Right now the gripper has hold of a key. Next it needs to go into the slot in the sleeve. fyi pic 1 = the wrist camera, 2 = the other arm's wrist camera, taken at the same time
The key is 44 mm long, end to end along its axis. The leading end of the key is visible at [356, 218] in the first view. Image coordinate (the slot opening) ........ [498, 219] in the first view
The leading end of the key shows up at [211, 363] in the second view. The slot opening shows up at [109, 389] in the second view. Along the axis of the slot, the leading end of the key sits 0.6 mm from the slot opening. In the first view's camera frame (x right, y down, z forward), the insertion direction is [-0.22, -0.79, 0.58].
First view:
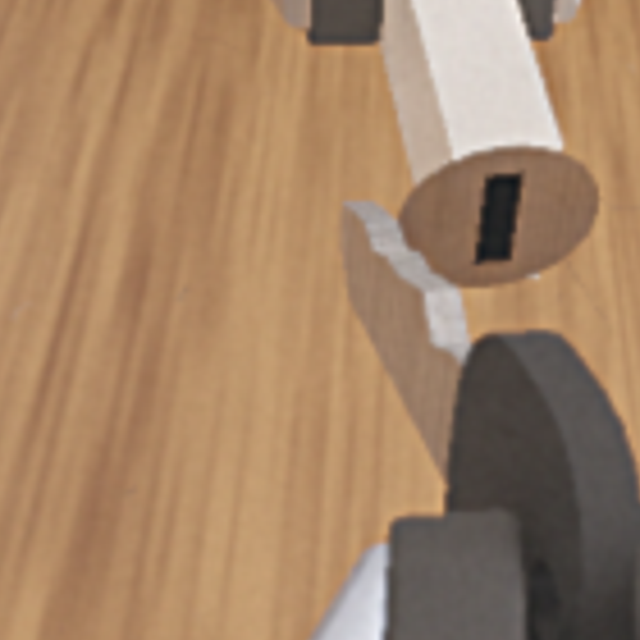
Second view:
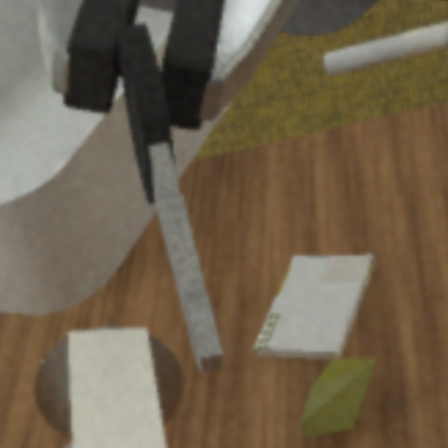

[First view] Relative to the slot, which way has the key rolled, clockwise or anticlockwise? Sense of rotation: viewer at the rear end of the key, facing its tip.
Clockwise

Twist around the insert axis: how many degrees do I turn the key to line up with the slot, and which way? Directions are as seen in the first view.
7°, counterclockwise

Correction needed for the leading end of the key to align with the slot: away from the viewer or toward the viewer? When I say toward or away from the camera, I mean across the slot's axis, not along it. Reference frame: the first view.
Away

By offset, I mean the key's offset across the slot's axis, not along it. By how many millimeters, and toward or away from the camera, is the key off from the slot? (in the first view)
4.2 mm toward the camera.

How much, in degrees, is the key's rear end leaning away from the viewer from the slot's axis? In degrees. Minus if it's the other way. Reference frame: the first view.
-19

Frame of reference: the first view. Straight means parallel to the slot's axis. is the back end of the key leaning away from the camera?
no

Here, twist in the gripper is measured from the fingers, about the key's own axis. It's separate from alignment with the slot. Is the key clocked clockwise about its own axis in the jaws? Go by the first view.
Yes

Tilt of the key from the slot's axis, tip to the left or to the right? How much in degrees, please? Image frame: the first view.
Left, 10 degrees

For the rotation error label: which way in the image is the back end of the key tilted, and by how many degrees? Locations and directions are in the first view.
Right, 10°
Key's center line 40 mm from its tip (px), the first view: [572, 594]
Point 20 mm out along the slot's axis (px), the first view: [565, 457]
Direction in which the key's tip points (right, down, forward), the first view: [-0.34, -0.51, 0.79]
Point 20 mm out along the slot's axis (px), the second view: [99, 284]
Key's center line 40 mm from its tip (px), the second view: [138, 86]
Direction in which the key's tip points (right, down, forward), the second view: [0.16, 0.84, -0.52]
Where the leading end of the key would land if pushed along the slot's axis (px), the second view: [212, 367]
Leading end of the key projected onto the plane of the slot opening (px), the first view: [354, 212]
